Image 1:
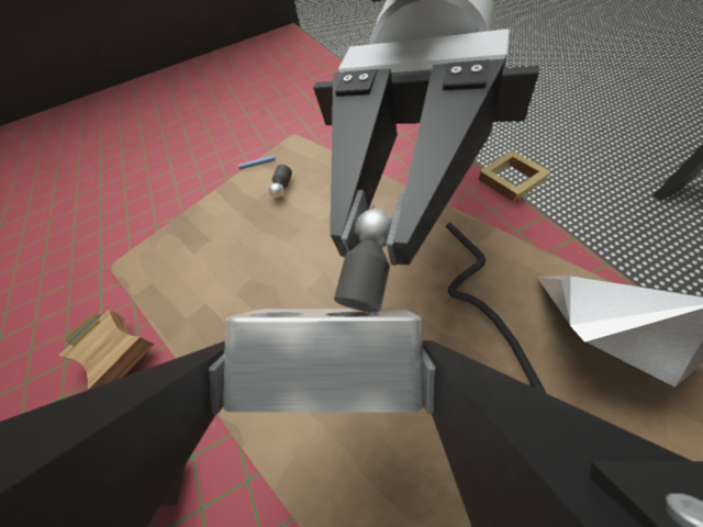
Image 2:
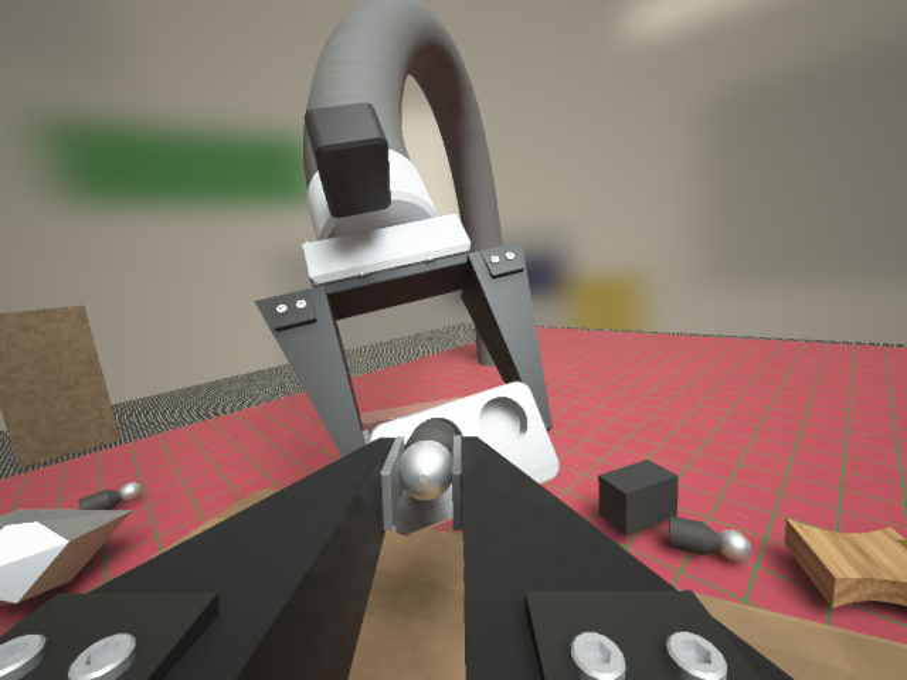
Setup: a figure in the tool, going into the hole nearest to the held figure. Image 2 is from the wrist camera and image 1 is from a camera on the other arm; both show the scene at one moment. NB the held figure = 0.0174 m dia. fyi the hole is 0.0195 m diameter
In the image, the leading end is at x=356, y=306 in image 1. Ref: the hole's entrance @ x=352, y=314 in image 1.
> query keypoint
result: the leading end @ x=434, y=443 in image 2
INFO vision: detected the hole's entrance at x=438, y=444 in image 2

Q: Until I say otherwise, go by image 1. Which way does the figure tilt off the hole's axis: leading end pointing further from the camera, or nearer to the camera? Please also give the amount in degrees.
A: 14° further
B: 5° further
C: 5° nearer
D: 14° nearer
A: D

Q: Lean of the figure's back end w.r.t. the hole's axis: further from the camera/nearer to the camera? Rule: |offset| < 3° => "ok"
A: Further

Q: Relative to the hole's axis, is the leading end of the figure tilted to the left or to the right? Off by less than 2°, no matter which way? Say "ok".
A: Left

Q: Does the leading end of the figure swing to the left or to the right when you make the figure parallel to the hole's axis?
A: Right
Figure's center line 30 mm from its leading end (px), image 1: x=374, y=231
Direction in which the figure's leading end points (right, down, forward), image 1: [-0.24, 0.92, -0.30]
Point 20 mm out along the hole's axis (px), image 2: x=444, y=439
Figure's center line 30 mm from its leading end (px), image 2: x=426, y=468
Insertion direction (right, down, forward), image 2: [-0.14, 0.33, 0.93]
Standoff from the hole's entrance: 3 mm
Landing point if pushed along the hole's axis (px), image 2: x=433, y=444
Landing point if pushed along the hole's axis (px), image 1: x=356, y=314
